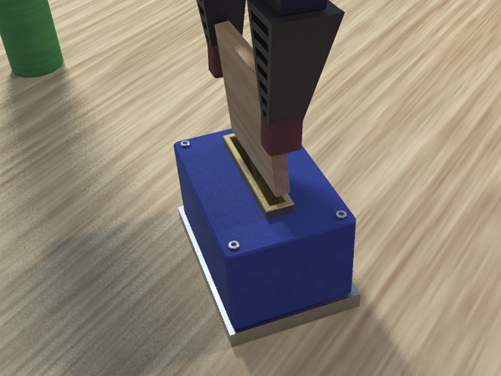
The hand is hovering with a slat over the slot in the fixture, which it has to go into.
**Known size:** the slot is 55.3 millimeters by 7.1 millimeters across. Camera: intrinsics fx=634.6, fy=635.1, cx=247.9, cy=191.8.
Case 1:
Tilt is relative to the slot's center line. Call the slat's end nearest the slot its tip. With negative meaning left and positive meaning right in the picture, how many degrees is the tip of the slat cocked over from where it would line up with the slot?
3°
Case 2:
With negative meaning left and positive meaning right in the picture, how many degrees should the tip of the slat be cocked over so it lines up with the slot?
-3°
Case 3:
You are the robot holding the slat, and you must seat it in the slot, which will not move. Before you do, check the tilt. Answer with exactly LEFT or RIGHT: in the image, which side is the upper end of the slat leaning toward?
LEFT
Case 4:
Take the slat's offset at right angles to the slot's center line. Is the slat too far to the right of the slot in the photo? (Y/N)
Y
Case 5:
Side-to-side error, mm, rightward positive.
1.7 mm
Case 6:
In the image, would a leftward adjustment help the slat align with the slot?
Yes
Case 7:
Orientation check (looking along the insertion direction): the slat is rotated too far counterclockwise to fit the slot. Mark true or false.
True
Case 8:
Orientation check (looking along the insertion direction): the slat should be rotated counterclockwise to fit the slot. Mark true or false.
False
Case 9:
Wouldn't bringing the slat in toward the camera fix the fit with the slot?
No
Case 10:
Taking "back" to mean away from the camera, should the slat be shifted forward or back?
back
